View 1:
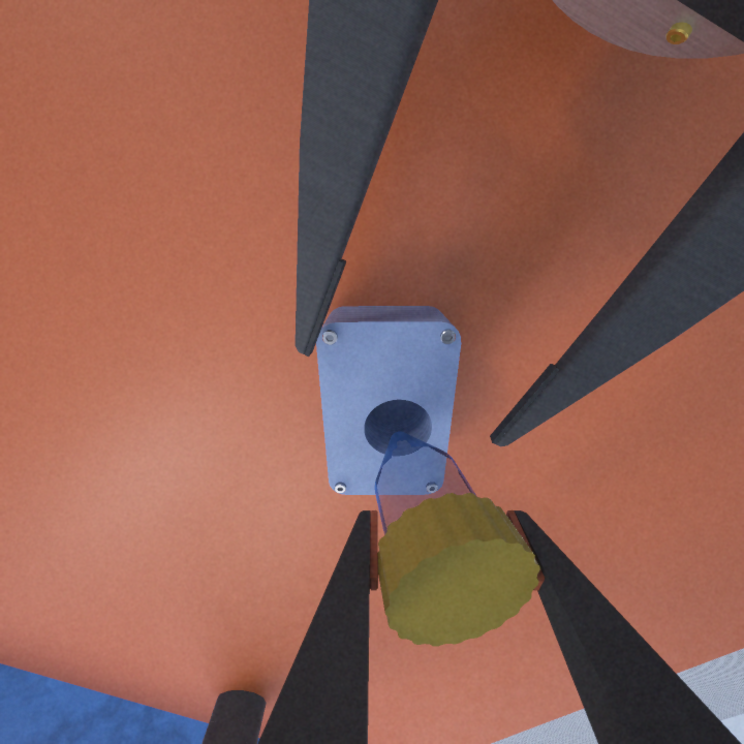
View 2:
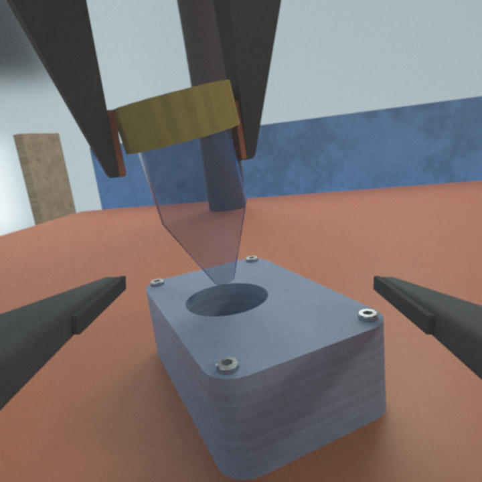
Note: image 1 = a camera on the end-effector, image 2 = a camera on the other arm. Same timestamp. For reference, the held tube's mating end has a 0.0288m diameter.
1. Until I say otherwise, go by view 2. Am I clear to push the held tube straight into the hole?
No. Swing the held tube's rear end 8 degrees right and 5 degrees farther from the camera, pivoting on its leading end. Then push it straight in.

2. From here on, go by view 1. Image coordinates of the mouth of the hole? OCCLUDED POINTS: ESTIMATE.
(397, 429)

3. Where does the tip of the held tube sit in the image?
(398, 438)

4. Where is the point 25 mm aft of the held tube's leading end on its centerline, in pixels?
(416, 480)

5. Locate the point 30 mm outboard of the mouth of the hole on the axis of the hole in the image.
(404, 479)

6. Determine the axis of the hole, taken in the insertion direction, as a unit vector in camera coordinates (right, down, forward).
[0.00, -0.43, 0.90]

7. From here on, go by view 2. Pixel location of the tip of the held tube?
(224, 280)

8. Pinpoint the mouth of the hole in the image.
(226, 298)

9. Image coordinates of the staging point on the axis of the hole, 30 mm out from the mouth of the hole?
(215, 215)

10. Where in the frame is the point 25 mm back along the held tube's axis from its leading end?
(205, 213)

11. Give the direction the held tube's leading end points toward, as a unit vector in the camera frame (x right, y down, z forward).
[0.24, 0.91, 0.33]

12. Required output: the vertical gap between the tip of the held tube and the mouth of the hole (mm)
6.8

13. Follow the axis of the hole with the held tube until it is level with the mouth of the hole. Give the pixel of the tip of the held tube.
(226, 298)

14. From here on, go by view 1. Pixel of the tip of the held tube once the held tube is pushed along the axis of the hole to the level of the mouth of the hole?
(397, 429)
